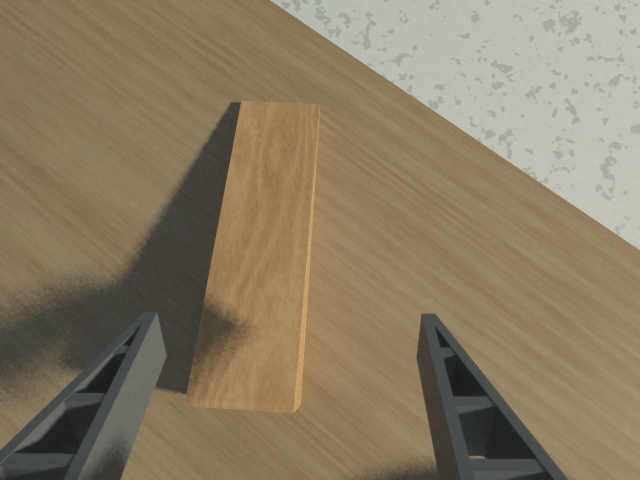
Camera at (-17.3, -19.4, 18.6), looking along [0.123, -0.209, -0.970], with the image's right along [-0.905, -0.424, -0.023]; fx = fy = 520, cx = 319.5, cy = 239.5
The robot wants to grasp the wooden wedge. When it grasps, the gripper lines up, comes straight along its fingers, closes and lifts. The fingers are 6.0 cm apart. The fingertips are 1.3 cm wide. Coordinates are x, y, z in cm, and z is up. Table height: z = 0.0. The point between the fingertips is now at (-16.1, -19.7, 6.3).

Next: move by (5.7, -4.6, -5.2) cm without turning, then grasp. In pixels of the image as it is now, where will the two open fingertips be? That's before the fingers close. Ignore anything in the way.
(134, 160) and (299, 159)

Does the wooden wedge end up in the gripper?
No.

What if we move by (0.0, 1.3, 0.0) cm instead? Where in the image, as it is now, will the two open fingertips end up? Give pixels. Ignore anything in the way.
(134, 385) and (397, 387)

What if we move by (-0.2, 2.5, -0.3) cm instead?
(122, 439) and (384, 441)
